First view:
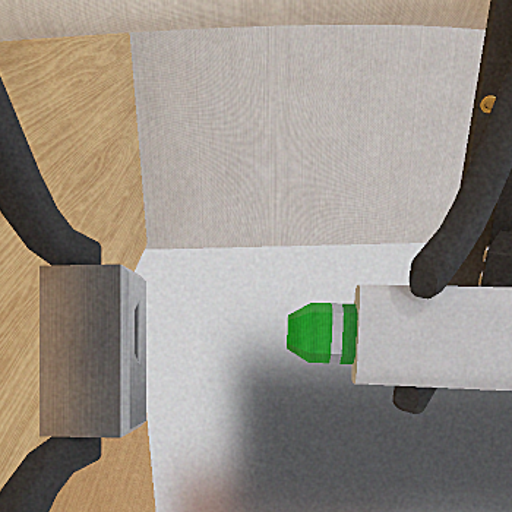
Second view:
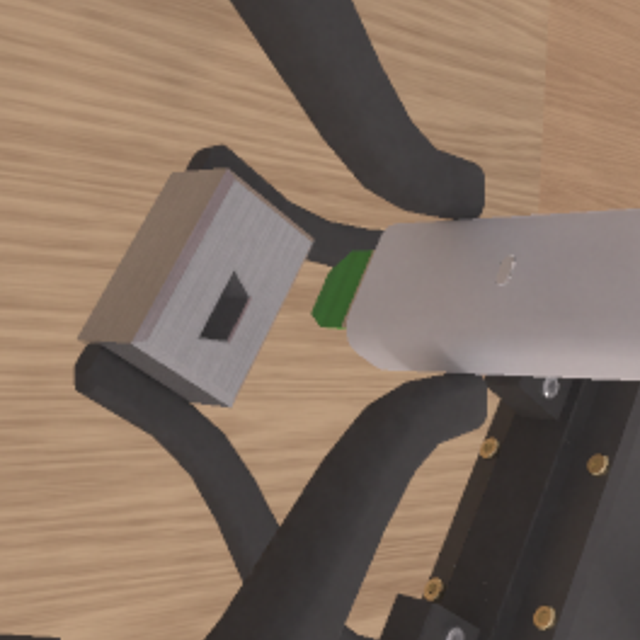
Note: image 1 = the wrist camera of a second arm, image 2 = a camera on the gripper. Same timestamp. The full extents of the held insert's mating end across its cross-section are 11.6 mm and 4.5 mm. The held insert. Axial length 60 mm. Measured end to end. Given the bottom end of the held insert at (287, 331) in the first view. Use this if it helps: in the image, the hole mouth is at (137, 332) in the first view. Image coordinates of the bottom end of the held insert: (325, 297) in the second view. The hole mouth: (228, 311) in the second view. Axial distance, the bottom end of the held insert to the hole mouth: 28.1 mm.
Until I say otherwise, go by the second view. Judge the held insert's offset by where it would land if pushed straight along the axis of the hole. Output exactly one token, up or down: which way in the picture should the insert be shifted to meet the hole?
down
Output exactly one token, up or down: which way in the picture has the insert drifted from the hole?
up
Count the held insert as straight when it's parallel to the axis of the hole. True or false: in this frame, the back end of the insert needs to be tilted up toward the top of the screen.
False
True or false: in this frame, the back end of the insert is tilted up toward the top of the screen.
True
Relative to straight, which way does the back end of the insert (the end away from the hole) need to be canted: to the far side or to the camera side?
Camera side
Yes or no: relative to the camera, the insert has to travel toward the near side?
No
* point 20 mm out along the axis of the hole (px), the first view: (243, 331)
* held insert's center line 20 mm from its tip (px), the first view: (396, 335)
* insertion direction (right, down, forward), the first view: [-0.98, 0.00, 0.18]
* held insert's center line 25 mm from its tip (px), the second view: (464, 295)
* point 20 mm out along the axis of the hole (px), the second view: (313, 315)
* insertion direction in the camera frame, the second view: [-0.77, 0.00, 0.64]
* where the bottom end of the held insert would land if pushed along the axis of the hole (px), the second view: (202, 293)
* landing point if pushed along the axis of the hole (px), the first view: (142, 332)
